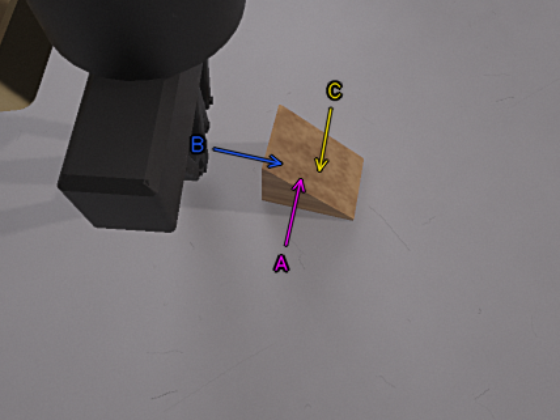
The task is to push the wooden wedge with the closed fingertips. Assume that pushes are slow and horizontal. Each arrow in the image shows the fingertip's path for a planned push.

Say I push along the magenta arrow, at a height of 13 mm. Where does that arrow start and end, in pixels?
From [285, 245] to [300, 179]

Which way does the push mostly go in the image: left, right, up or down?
up

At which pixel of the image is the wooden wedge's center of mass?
[302, 166]

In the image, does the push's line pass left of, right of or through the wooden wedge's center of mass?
Through it

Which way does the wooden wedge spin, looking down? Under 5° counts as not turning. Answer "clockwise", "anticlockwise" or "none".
none
